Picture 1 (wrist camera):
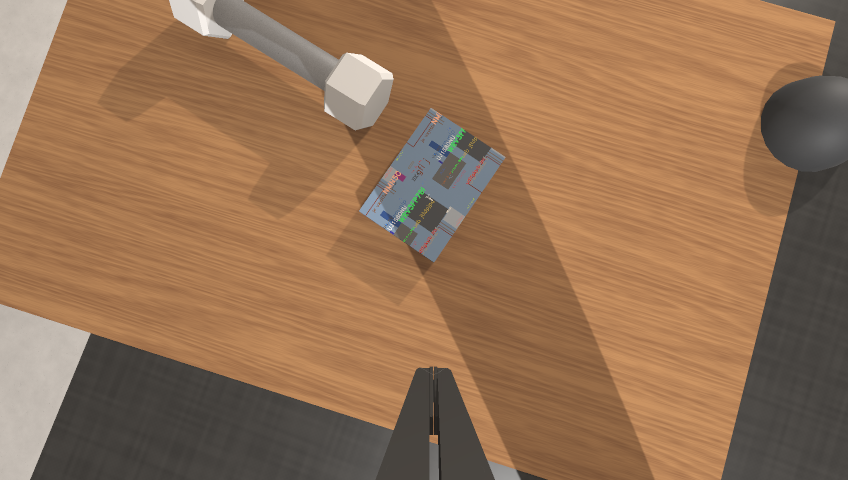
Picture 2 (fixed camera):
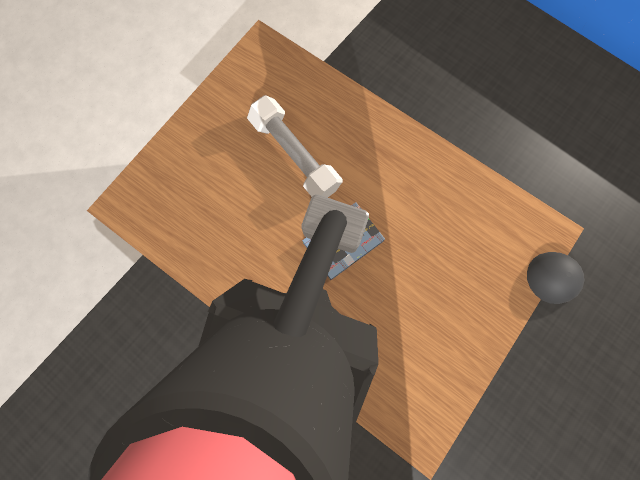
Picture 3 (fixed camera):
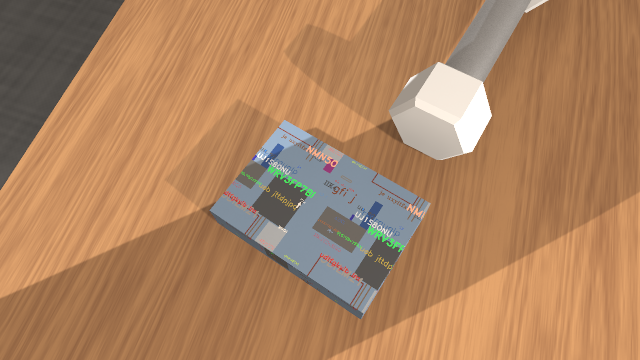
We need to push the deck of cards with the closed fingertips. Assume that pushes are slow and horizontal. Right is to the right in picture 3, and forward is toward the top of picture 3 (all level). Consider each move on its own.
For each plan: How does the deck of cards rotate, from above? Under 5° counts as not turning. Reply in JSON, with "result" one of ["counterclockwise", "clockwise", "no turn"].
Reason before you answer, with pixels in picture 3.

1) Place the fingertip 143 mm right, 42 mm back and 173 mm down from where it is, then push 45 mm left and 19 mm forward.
Center of mass: (320, 213)
Path: (433, 293) to (339, 255)
Looking along the push, its line passes 17 mm left of the center of mass.
Pushing on the left turns it clockwise.
Answer: {"result": "clockwise"}

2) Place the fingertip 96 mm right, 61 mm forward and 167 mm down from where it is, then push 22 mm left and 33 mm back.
Center of mass: (320, 213)
Path: (333, 109) to (293, 160)
Looking along the push, its line passes 28 mm right of the center of mass.
Pushing on the right turns it counterclockwise.
Answer: {"result": "counterclockwise"}

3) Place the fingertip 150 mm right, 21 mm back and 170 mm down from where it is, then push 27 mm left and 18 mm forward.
Center of mass: (320, 213)
Path: (444, 247) to (387, 213)
Looking along the push, its line passes 18 mm right of the center of mass.
Pushing on the right turns it counterclockwise.
Answer: {"result": "counterclockwise"}
